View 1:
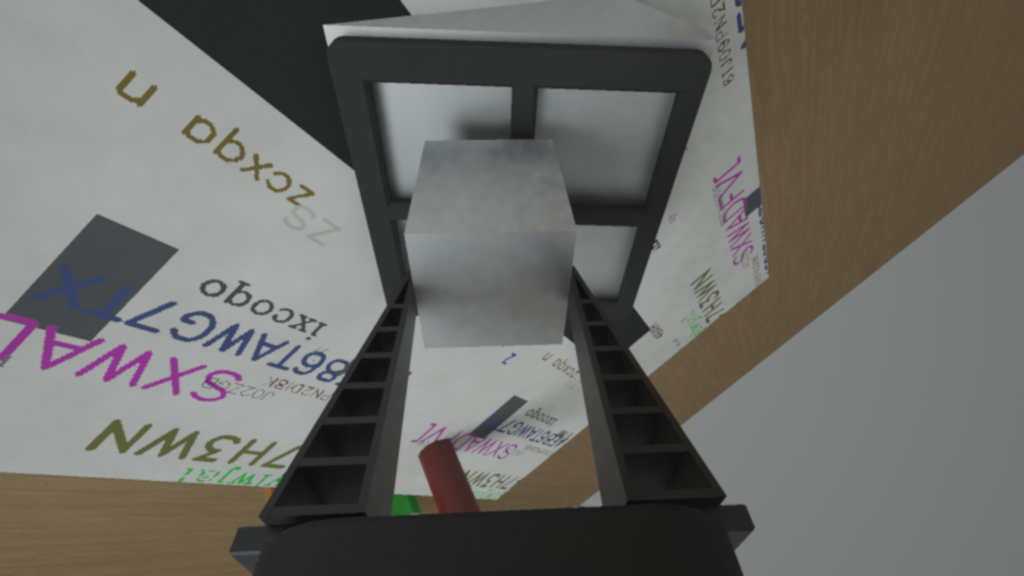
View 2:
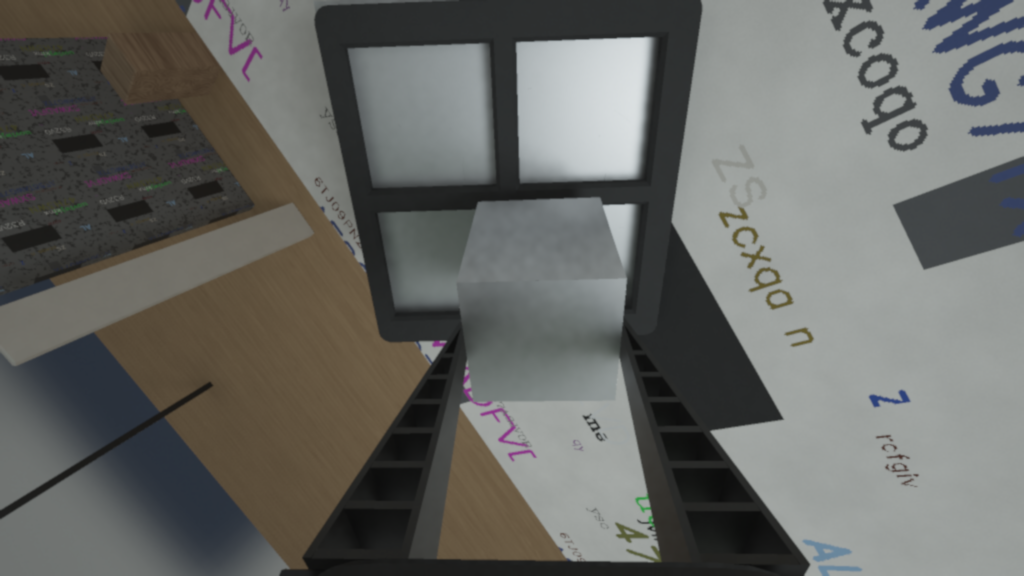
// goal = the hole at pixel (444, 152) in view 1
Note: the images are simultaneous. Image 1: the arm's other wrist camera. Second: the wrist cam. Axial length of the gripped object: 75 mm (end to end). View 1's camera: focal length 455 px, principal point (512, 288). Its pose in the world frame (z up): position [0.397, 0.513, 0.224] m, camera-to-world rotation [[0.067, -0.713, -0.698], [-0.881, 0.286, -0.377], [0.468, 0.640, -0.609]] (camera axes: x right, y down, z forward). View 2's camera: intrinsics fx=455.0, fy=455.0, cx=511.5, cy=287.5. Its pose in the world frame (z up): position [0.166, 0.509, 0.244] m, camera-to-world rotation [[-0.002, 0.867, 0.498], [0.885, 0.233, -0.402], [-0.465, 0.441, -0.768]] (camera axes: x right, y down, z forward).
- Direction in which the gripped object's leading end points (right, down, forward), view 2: [0.04, -0.54, 0.84]
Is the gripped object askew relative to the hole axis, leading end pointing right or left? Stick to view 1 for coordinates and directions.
Left
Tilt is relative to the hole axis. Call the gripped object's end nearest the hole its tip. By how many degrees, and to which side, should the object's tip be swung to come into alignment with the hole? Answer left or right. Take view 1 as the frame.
2 degrees, right
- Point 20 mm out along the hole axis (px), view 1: (440, 173)
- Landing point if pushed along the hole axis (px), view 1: (491, 178)
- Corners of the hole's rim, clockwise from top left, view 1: (367, 83), (511, 89), (507, 207), (390, 204)
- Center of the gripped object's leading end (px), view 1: (490, 195)
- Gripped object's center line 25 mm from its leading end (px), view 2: (540, 278)
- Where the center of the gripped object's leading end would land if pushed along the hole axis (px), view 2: (538, 241)
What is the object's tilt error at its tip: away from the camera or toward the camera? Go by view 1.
The tip is off by 4° away from the camera.
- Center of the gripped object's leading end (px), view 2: (539, 253)
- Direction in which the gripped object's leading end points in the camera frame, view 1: [-0.05, -0.67, 0.74]
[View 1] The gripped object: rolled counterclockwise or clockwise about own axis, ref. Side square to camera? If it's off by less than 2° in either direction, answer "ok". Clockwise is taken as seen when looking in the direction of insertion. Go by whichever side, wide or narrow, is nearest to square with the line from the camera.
ok
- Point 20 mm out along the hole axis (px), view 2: (585, 279)
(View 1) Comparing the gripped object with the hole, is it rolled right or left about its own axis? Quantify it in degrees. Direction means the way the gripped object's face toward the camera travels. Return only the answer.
Left, 1°
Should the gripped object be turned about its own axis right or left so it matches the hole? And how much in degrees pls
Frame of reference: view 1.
Right, 1°
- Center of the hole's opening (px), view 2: (580, 263)
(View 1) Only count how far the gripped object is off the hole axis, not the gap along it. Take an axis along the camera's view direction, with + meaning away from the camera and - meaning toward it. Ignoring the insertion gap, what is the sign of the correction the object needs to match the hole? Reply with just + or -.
-
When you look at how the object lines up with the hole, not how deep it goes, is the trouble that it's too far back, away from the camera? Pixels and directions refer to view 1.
Yes
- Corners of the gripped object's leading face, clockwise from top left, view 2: (478, 201), (600, 197), (594, 299), (488, 301)
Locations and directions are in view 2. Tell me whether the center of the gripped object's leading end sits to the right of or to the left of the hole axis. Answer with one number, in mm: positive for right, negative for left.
-19.9
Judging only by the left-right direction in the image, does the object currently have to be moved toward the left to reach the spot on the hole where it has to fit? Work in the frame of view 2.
No
